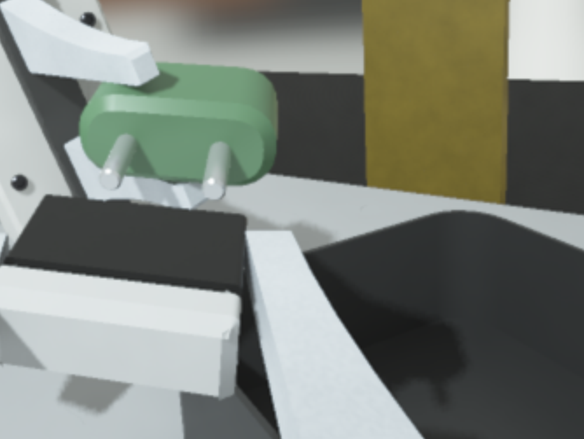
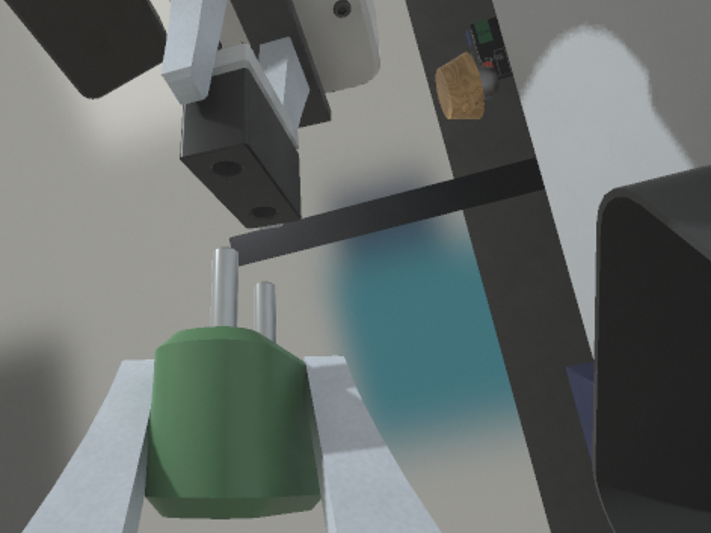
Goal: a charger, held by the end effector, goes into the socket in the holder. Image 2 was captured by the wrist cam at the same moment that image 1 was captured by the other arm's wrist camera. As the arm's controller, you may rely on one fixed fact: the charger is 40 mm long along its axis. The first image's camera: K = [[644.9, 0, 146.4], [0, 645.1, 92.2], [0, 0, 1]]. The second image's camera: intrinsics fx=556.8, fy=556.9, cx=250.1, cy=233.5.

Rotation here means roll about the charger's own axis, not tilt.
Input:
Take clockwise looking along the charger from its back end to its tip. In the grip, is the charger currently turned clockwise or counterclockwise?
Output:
counterclockwise

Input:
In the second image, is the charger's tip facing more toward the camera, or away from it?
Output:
away

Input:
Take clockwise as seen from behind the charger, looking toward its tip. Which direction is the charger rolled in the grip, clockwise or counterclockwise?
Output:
counterclockwise

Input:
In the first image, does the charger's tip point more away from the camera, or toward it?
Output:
toward

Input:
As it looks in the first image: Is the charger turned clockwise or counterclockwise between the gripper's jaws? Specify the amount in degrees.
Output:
clockwise, 22°

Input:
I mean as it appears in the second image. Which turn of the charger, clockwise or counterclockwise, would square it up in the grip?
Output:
clockwise
